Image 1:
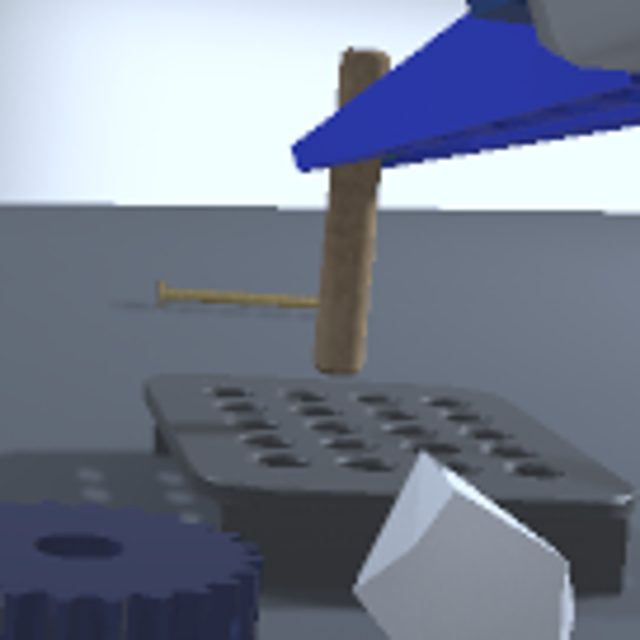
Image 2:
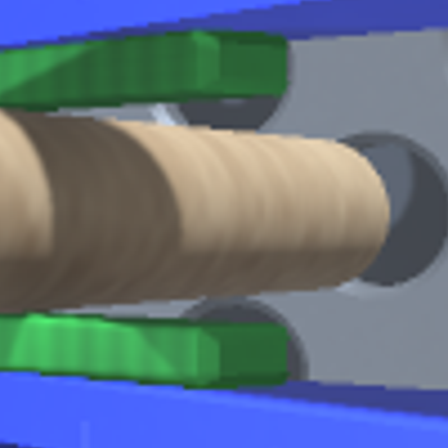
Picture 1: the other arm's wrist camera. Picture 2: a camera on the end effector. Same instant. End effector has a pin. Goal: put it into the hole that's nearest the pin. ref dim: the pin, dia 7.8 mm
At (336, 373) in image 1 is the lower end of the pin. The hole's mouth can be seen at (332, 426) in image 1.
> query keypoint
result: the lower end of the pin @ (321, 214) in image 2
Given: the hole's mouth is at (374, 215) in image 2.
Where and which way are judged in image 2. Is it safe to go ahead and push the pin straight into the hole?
Yes. It's lined up and straight, so guide it straight in.
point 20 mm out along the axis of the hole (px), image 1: (343, 299)
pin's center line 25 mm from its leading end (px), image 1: (351, 212)
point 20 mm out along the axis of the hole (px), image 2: (238, 213)
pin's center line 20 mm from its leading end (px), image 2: (166, 213)
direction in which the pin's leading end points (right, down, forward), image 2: [0.56, 0.00, 0.83]
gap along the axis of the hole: 8.4 mm
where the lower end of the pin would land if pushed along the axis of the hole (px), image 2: (373, 215)
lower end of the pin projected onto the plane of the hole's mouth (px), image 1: (331, 426)
